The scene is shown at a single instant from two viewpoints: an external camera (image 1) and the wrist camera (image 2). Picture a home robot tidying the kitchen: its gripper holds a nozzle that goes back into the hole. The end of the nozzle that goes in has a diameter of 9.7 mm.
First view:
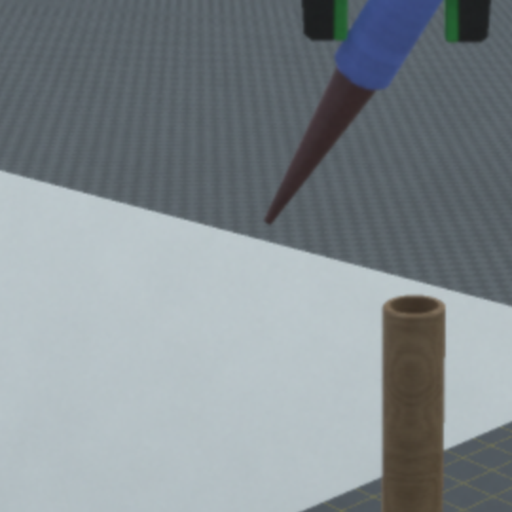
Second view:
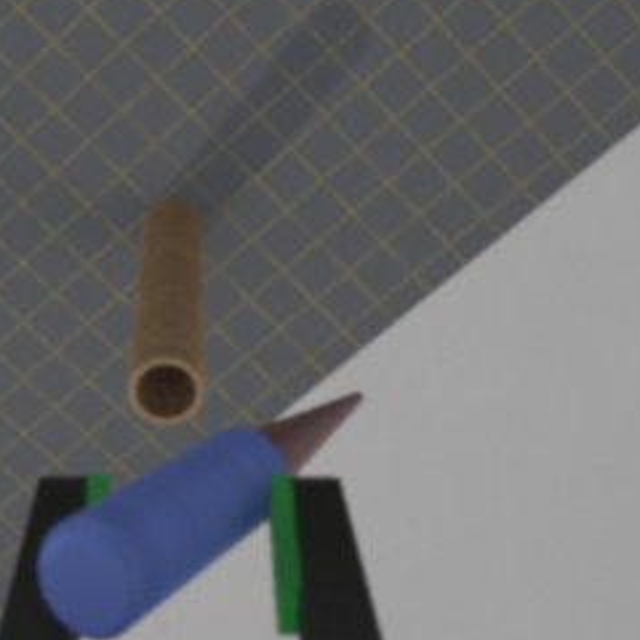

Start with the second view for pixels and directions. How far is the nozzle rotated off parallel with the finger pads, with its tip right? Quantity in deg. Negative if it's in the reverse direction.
28
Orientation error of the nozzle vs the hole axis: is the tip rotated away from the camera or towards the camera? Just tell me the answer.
away
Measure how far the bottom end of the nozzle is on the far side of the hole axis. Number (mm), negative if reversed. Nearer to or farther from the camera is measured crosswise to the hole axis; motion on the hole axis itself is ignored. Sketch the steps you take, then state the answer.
The second view: tip at (358, 397), hole at (166, 391)
The first view: tip at (267, 221), hole at (414, 305)
Let g be the gap along the axis, d the offset away from the second view's camera, and s the offset to the right in the second view
s ≈ 31.9 mm
In the second view it looks -0.1 mm out along the axis: 0.51 g + 0.85 d - 0.12 s = -0.1
In the first view it looks 17.4 mm out along the axis: 0.94 g + 0.35 d - 0.04 s = 17.4
Solving: g = 23.5 mm, d = -9.7 mm
Final answer: -9.7
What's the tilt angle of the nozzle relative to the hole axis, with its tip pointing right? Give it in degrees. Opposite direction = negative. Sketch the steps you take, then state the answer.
Tip at (358, 397)
50 mm back along its center line: (211, 496)
If it were straight, that would be at (414, 622)
The difference has a component of 189.0 px left
At about 8.43 px/mm, that's 189.0 / 8.43 = 22.4 mm
Its back end leans asin(22.4 / 50) = 27° that way, so its tip points right
Final answer: 27
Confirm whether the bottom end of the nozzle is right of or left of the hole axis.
right
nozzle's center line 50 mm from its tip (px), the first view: (383, 35)
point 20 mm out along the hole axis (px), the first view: (415, 219)
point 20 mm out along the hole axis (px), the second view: (163, 455)
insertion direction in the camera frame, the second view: [0.00, -0.31, 0.95]
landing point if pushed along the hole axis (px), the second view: (340, 326)
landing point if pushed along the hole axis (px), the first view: (269, 327)
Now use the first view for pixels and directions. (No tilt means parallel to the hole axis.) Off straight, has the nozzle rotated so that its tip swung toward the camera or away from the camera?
Away from the camera
